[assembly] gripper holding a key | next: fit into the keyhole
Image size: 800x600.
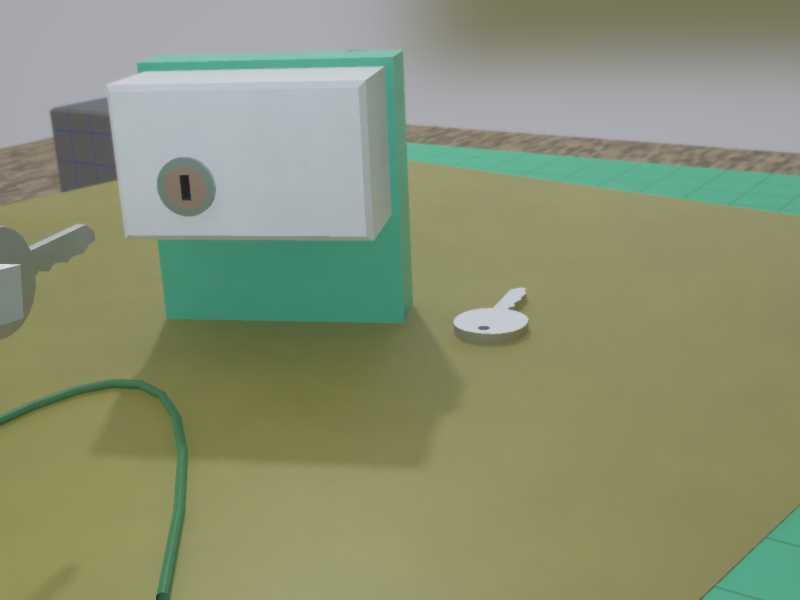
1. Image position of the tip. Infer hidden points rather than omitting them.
(90, 235)

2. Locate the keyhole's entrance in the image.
(185, 187)

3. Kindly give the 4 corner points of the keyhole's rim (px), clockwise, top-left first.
(179, 174), (188, 174), (191, 200), (182, 200)

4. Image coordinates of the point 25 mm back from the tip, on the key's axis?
(27, 266)

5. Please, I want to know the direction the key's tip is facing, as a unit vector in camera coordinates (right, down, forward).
[0.32, -0.33, 0.89]

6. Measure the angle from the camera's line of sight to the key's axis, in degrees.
38°

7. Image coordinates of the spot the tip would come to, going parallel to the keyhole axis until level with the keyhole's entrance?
(184, 175)

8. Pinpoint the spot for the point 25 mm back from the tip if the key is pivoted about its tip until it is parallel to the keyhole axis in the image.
(43, 265)

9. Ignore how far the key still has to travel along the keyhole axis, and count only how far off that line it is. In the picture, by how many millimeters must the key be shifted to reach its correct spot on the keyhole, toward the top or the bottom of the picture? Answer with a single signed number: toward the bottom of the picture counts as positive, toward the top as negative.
+3.7 mm

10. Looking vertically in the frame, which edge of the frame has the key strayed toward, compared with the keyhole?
The top edge
